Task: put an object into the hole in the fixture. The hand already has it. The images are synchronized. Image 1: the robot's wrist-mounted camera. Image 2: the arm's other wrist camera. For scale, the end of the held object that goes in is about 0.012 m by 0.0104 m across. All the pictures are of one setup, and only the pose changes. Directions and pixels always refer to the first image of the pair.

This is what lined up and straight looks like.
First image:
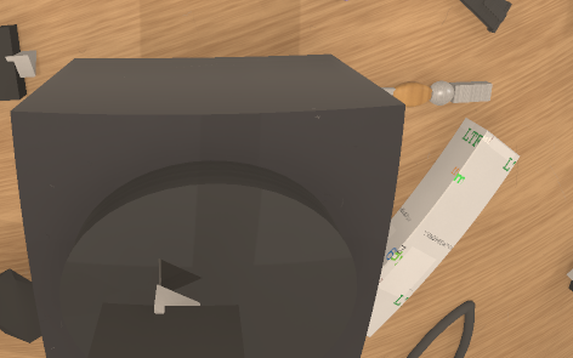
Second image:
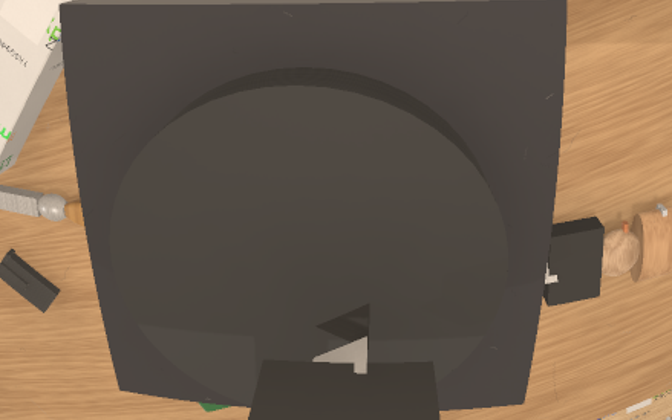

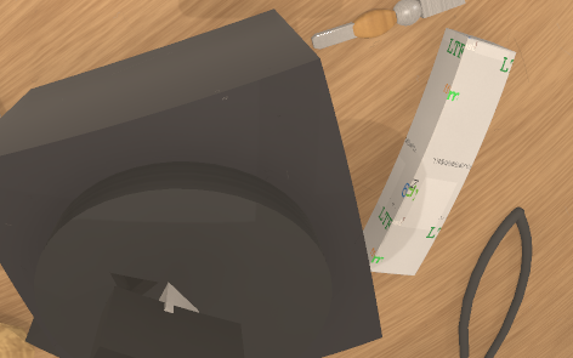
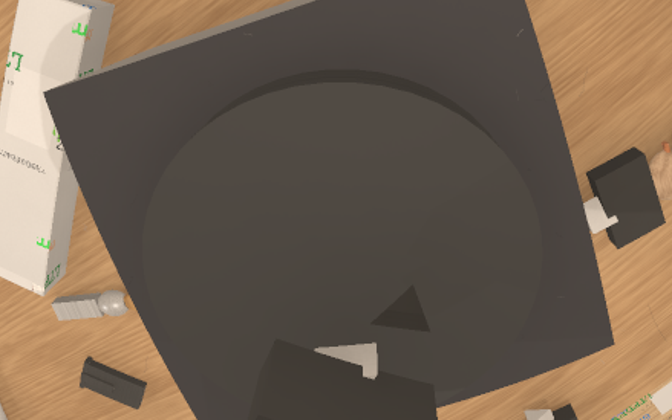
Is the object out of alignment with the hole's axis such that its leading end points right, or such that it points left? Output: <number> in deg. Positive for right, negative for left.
0
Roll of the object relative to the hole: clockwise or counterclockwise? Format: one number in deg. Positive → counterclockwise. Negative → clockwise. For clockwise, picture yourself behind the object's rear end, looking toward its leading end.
-41
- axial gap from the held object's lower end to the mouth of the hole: 9.8 mm

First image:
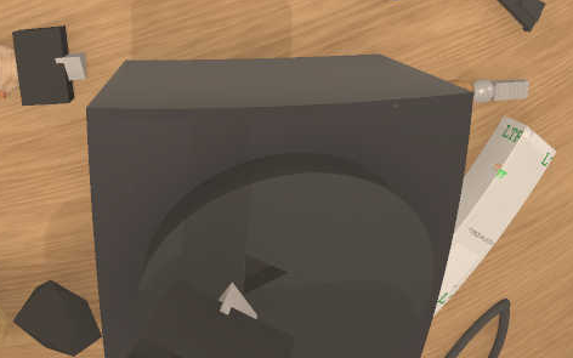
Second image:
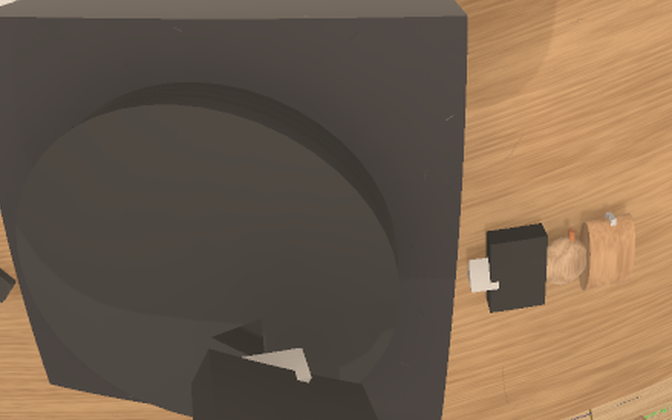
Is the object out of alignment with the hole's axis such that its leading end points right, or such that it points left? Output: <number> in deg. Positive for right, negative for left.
17
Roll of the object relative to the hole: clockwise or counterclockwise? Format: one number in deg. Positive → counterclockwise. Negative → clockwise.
-26
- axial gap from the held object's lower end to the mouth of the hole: 9.4 mm

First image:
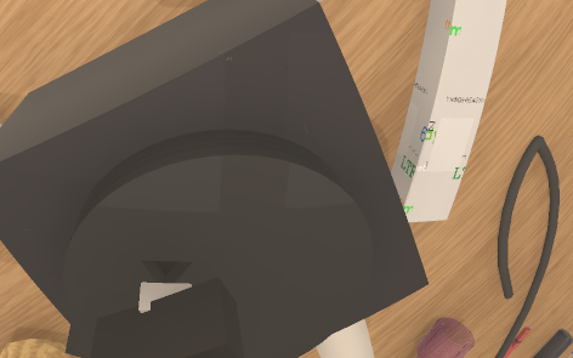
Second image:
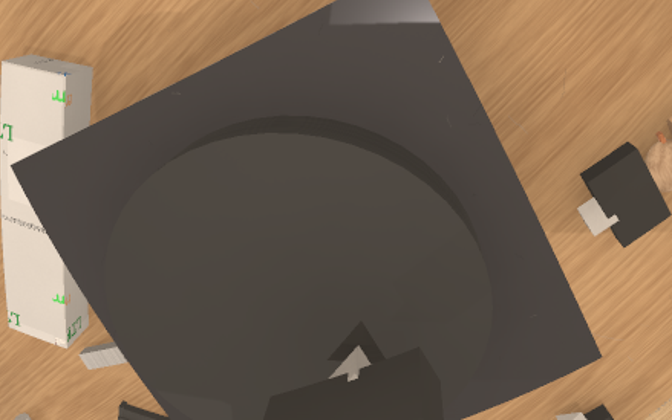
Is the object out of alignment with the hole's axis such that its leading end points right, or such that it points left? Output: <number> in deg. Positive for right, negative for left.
0
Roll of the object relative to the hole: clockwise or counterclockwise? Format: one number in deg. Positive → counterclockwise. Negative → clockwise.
0
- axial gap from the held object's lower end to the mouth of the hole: 8.0 mm

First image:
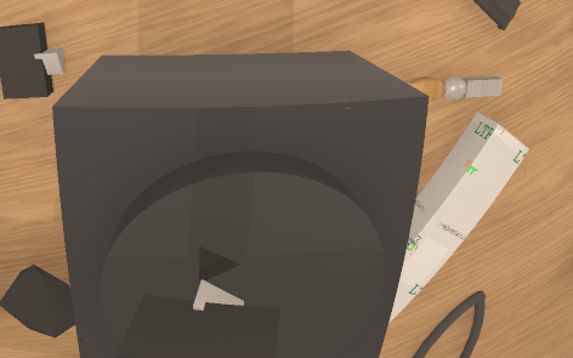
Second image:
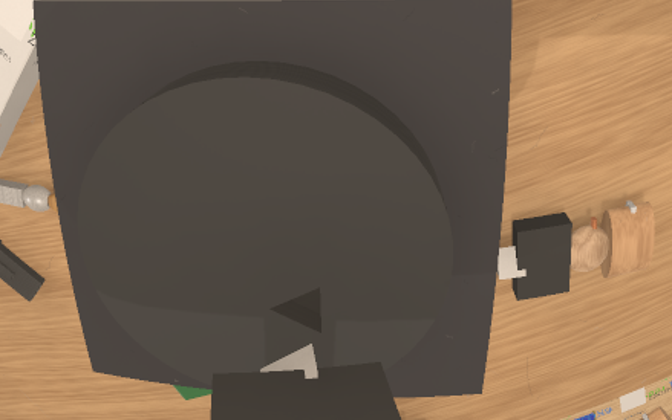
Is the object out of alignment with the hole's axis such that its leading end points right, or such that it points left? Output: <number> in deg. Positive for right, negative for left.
11
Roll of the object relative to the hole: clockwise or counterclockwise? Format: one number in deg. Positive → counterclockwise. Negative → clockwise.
0
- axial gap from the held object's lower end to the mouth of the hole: 17.4 mm
